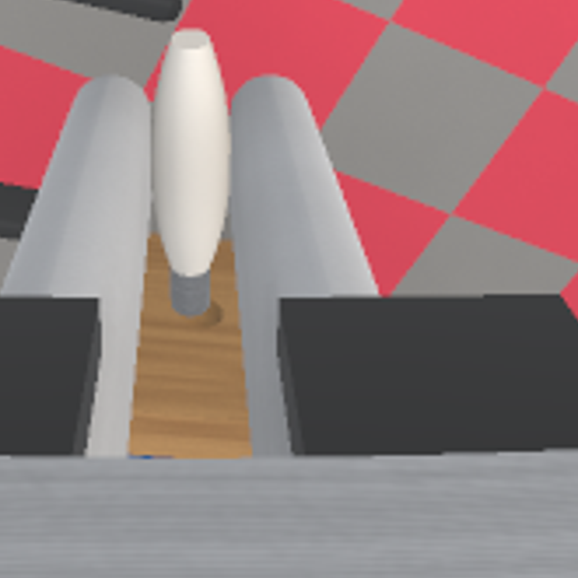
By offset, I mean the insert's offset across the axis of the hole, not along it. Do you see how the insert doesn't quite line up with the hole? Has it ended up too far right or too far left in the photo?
It's ended up too far left.
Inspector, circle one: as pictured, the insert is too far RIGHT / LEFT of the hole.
Left
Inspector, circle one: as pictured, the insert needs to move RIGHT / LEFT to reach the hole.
Right
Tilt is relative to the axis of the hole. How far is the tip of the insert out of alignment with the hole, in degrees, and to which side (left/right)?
7 degrees, right
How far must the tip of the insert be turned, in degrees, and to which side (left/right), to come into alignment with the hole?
7 degrees, left
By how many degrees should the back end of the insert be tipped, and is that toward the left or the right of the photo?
7°, toward the right.
